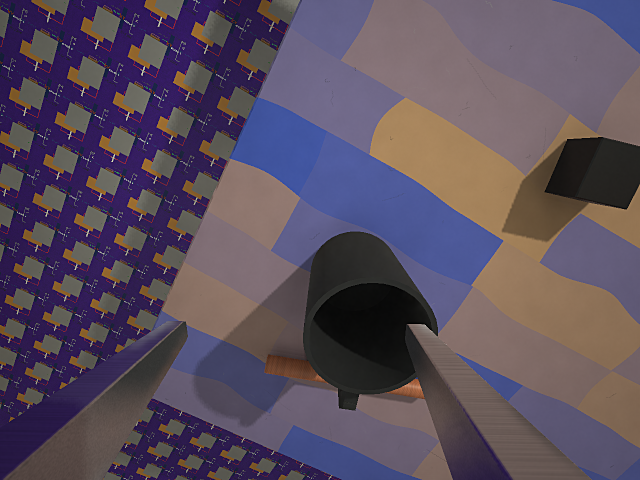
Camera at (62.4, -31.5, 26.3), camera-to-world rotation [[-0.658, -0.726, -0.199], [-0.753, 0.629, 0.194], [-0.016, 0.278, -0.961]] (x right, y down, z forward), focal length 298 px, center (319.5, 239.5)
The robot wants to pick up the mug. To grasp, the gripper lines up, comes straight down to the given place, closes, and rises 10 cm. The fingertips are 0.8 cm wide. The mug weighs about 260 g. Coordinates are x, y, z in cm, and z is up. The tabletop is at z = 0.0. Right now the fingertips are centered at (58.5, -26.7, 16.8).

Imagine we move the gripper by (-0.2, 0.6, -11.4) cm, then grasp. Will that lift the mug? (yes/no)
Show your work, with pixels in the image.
Open fingertips: (252, 248) and (360, 249)
Their height above the table: 5.4 cm
Way in: a finger hits the mug at (370, 281).
Answer: no
